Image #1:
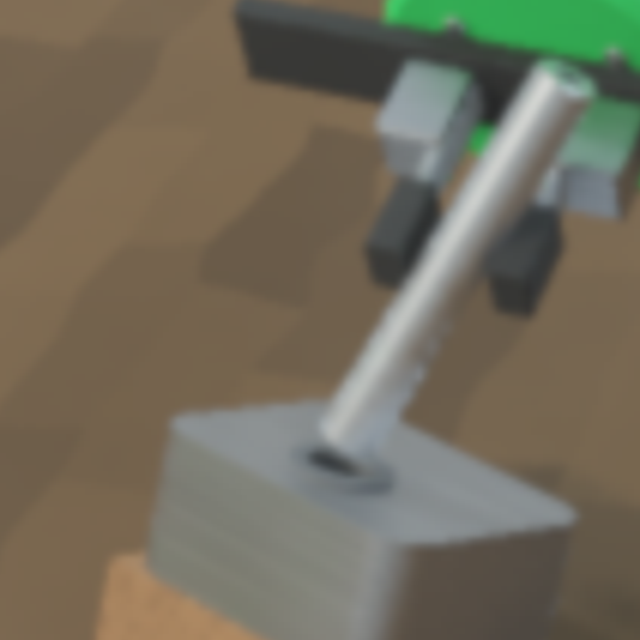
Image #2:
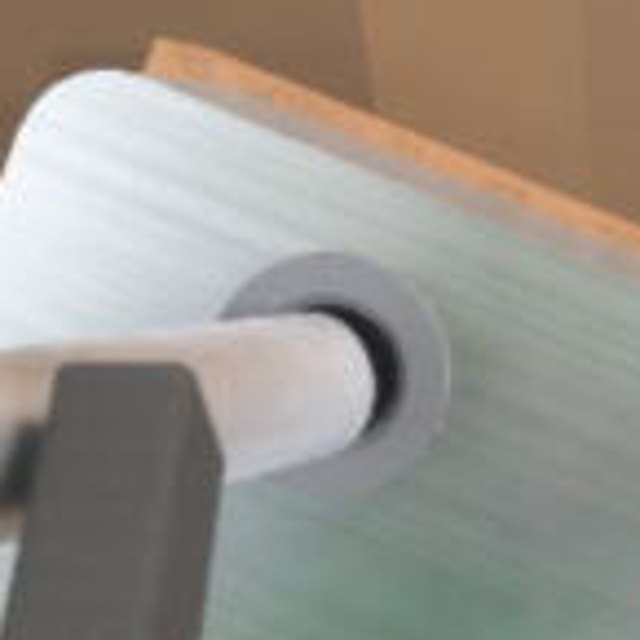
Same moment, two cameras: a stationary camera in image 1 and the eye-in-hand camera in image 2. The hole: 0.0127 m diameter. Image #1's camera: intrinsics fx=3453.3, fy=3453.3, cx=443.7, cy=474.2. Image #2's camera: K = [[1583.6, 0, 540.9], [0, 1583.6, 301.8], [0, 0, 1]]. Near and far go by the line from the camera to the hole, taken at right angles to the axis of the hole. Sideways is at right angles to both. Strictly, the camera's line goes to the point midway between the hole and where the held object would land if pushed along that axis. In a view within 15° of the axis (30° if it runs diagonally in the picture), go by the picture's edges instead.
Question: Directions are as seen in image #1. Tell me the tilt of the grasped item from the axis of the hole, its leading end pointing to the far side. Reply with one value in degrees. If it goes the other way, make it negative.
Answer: 8

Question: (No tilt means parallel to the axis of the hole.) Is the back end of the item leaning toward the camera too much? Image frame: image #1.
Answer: Yes

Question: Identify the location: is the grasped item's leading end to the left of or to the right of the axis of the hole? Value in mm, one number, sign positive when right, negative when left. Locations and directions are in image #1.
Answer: 0.0

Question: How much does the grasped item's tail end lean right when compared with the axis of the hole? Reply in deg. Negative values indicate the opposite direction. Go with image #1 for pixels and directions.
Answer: 18

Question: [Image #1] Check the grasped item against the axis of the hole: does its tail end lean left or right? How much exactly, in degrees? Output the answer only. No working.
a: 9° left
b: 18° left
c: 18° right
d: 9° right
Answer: c
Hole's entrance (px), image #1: (342, 463)
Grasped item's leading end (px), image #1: (348, 438)
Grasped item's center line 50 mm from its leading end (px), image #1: (472, 234)
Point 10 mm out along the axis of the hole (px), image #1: (352, 416)
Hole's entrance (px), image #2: (325, 376)
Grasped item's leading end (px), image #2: (310, 385)
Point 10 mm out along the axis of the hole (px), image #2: (297, 393)
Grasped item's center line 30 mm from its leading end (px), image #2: (68, 431)
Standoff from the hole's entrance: 5.4 mm
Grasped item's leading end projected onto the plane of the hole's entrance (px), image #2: (324, 376)
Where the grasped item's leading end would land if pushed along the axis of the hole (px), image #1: (342, 463)
